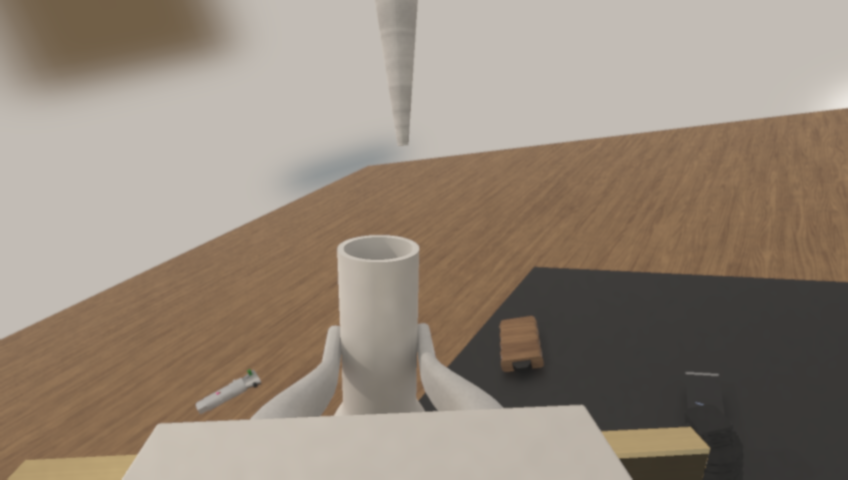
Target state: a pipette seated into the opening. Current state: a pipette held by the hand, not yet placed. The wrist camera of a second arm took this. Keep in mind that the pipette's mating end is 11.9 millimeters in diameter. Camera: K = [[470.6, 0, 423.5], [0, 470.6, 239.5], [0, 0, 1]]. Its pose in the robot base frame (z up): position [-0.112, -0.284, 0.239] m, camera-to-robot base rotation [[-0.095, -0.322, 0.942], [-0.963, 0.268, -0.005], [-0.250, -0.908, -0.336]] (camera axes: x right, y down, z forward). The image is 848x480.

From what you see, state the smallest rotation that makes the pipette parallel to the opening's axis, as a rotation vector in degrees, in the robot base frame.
[3, -8, -2]
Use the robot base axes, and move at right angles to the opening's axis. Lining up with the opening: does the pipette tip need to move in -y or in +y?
+y
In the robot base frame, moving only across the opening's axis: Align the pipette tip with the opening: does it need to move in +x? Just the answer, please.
yes
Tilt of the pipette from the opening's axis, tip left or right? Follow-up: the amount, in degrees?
right, 3 degrees
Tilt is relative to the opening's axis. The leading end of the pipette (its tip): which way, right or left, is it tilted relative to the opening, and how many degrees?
Right, 3°
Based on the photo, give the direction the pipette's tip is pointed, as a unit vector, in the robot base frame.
[-0.16, 0.23, -0.96]
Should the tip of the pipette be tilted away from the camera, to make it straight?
Yes
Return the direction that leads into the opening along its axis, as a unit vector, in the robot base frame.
[-0.01, 0.27, -0.96]
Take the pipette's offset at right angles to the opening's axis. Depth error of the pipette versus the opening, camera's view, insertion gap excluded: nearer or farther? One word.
nearer
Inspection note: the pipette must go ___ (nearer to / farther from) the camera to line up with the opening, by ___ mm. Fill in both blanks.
Farther from, 5 mm
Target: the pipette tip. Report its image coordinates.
[403, 145]
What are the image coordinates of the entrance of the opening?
[378, 247]
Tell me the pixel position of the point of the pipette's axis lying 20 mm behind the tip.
[398, 49]
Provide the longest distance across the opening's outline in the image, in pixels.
70 px
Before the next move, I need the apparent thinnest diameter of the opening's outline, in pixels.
23 px
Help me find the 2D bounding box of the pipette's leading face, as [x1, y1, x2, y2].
[397, 145, 408, 145]
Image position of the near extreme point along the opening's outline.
[377, 259]
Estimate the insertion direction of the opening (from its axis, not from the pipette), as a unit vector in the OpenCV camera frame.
[-0.02, 0.95, 0.31]
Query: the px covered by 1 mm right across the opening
4.1
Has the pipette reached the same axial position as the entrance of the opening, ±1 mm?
no
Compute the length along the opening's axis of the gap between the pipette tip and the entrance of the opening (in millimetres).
25 mm
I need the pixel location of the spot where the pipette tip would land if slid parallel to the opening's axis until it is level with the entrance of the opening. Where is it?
[402, 254]
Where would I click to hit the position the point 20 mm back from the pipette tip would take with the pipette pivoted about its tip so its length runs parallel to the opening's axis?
[403, 47]
